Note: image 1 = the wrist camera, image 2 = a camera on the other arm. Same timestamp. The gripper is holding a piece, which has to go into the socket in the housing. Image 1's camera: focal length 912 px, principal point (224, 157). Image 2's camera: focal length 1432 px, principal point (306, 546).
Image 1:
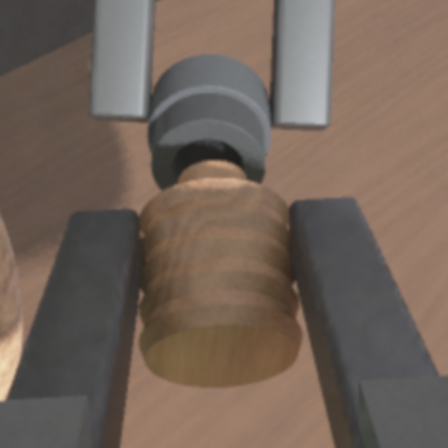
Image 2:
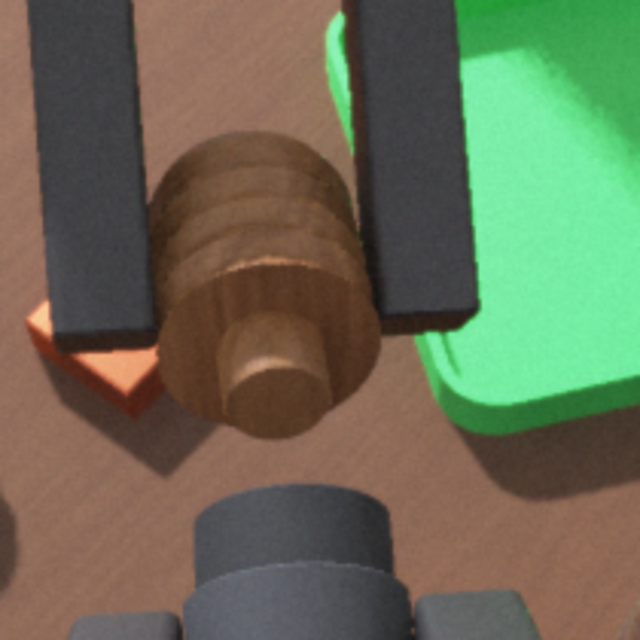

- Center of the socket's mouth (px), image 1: (208, 168)
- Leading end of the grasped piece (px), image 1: (212, 180)
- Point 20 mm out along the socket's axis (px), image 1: (206, 232)
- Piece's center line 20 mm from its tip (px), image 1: (217, 271)
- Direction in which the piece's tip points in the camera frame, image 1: [-0.05, -0.81, 0.59]
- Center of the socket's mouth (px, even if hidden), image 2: (291, 521)
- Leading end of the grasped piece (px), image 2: (278, 404)
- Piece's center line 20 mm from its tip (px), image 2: (260, 293)
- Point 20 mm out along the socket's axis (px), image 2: (282, 376)
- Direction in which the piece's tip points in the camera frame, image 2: [0.13, 0.78, -0.61]
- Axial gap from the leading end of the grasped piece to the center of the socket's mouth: 12.5 mm
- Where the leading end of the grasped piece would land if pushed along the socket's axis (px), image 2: (283, 500)
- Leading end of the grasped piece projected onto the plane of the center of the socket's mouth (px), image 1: (213, 141)
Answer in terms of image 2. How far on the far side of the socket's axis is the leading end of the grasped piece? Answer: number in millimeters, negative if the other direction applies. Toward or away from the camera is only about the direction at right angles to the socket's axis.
-6.8
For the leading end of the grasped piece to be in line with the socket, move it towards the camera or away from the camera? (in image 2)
Away
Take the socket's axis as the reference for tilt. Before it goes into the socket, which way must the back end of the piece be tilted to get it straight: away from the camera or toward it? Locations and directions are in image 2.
The back end must be tilted 17° toward the camera.
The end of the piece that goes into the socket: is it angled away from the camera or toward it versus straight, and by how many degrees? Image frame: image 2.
Toward the camera, 17°
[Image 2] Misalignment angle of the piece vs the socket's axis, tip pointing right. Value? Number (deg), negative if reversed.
+4
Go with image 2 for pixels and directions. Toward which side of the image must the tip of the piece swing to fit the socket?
Left
